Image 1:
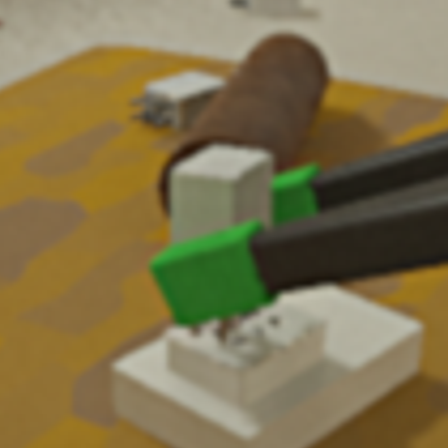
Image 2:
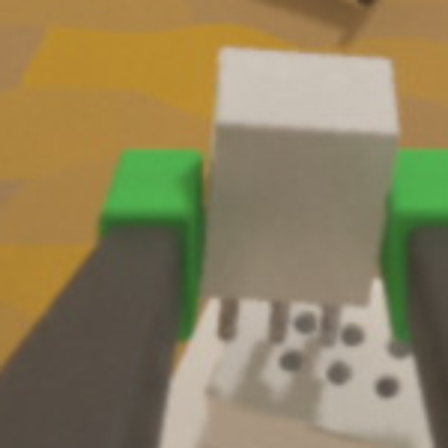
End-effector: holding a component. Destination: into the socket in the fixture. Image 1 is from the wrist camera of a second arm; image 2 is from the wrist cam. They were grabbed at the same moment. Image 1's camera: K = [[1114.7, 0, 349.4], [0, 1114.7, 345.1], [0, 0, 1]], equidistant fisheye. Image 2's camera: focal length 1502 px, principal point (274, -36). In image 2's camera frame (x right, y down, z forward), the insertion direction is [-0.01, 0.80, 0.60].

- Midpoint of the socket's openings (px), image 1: (247, 326)
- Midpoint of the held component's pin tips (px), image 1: (221, 326)
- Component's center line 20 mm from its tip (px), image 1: (222, 219)
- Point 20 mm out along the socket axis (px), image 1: (249, 226)
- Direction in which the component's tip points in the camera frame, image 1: [-0.05, 0.90, 0.43]
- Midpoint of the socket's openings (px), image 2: (345, 353)
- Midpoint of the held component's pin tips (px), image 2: (276, 318)
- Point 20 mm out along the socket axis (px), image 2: (352, 217)
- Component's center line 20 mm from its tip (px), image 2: (295, 172)
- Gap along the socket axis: 3 mm
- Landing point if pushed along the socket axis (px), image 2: (276, 338)
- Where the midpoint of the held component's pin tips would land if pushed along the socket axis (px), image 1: (221, 341)

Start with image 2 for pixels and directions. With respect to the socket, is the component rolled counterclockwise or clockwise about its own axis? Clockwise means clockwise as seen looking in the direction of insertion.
Counterclockwise

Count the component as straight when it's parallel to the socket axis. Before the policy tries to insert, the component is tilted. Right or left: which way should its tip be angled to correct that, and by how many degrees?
Right, 4.6 degrees

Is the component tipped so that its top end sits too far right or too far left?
right

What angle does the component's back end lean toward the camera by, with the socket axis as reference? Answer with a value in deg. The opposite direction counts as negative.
-2.6

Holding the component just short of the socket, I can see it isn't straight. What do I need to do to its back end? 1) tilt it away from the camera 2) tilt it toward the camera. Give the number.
2

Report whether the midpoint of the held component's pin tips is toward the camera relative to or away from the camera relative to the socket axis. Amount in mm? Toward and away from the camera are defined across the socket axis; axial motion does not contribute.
Away, 2 mm

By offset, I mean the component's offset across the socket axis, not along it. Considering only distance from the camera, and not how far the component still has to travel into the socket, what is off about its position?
It is too far from the camera
